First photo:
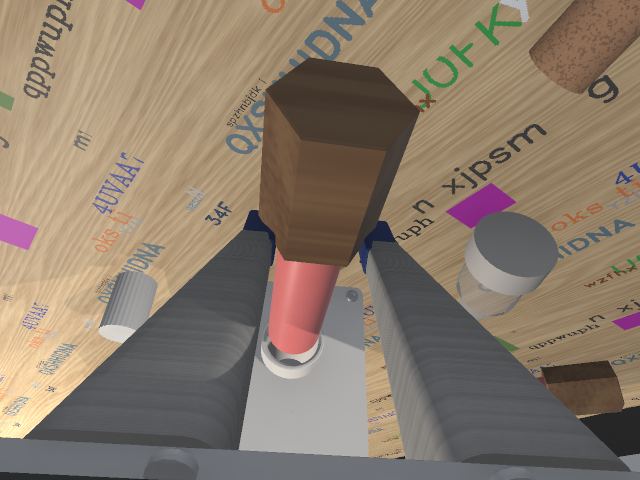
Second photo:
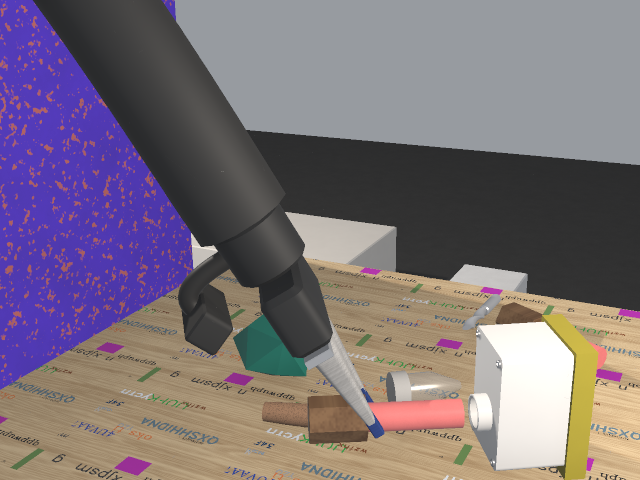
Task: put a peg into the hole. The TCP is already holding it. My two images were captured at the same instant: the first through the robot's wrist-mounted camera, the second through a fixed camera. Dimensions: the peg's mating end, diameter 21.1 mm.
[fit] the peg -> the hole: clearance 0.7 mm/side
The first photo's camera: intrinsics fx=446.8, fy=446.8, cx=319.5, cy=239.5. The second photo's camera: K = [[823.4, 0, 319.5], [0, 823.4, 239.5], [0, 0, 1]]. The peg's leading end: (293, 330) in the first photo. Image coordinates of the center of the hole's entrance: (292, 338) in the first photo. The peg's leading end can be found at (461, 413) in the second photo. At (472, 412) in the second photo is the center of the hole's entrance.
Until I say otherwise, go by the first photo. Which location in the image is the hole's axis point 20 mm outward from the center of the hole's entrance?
(295, 316)
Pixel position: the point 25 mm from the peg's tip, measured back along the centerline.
(300, 300)
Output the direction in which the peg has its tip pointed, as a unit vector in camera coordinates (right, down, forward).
[-0.14, 0.60, 0.79]
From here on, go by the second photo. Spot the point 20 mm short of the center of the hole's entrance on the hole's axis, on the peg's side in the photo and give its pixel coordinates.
(446, 414)
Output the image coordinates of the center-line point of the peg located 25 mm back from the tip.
(427, 414)
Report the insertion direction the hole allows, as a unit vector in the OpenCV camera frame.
[0.99, -0.05, 0.10]
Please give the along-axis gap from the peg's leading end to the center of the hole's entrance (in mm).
8.7
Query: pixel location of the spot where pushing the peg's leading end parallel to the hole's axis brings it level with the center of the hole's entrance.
(472, 412)
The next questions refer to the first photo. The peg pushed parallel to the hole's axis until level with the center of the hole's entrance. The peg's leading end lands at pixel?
(292, 339)
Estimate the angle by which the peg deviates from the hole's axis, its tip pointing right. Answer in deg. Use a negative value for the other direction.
-3
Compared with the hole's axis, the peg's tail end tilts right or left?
right
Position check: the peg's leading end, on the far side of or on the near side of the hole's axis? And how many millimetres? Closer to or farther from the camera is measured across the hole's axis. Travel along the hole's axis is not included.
0.3 mm to the near side
